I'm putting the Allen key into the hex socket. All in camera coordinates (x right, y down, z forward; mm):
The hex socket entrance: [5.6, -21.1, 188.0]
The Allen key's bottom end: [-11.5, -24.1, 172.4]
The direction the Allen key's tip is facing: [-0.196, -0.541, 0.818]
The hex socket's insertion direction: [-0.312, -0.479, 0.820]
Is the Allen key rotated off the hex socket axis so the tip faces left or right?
right

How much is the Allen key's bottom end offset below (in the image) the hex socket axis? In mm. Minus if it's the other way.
-10.5

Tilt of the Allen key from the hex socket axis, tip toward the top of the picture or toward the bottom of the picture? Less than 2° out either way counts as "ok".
up

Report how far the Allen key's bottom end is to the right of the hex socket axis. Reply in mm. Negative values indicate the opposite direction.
-19.9
